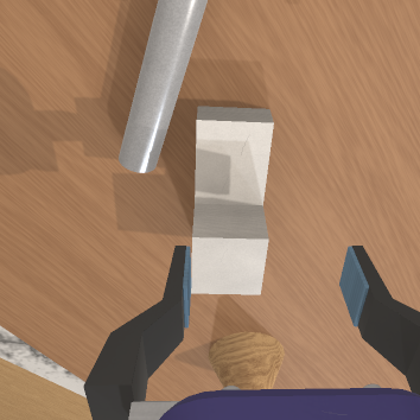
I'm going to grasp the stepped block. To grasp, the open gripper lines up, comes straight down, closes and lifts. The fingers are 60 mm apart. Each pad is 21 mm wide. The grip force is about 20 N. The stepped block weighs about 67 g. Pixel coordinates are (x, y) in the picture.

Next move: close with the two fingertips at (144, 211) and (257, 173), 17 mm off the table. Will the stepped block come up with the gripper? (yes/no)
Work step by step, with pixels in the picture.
Way in: clear.
The fingers overlap it by 22 mm from their tips.
They meet a corner or a slope.
That's too steep for friction to hold.
Answer: no
